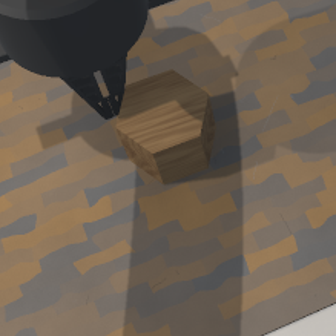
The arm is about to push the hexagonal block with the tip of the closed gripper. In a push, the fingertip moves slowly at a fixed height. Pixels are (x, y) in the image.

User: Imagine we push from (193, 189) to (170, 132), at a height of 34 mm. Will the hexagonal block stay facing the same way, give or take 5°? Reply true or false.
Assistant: true

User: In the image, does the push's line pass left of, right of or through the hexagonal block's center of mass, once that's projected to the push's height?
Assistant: Through it

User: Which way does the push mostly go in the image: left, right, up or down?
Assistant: up
